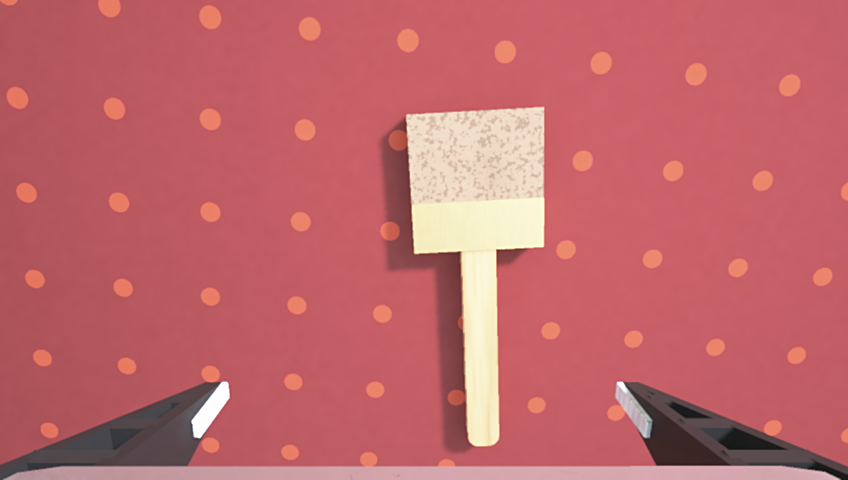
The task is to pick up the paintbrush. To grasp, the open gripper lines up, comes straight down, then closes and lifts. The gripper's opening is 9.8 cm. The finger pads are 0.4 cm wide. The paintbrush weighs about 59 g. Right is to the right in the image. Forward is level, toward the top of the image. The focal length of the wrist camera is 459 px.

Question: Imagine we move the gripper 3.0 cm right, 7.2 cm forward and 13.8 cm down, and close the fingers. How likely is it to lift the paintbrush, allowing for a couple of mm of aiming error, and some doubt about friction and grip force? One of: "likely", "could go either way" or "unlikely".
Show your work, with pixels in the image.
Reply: Open fingertips: (384, 113) and (576, 113)
Their height above the table: 0.5 cm
Way in: clear.
The fingers overlap it by 0.7 cm from their tips.
Width at the pads: 6.7 cm
Once gripped, the pads press on it head-on.
Weight: about 59 g
Center of mass: (477, 242), 6.8 cm horizontally from the middle of where it's gripped
The pads can hold that.
Answer: likely

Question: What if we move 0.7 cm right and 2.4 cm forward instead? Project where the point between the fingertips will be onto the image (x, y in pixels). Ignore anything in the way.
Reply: (450, 299)

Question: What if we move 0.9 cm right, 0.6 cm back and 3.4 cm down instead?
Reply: (448, 349)

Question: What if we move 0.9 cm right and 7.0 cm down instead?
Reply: (445, 293)

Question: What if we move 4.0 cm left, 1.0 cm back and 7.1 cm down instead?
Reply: (324, 315)

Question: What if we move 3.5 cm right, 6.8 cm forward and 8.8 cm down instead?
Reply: (509, 118)

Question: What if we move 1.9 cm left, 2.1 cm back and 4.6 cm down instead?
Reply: (370, 372)

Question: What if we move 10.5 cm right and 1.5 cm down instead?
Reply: (789, 360)

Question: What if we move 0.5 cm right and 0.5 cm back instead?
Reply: (442, 407)
